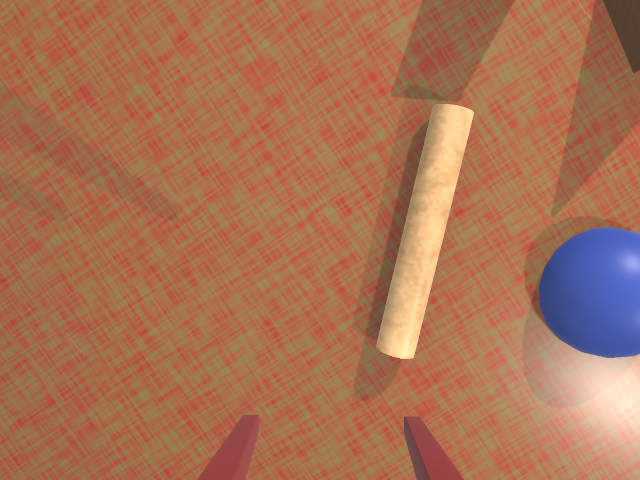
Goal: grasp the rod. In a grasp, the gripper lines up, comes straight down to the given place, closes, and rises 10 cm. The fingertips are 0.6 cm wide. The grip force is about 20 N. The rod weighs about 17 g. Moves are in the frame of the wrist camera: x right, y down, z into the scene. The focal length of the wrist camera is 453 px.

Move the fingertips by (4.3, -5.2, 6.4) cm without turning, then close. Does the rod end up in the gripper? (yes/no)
no

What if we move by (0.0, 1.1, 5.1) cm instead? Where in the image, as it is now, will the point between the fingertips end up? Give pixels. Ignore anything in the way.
(327, 398)

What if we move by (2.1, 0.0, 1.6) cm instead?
(394, 402)

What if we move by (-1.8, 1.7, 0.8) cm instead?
(269, 469)
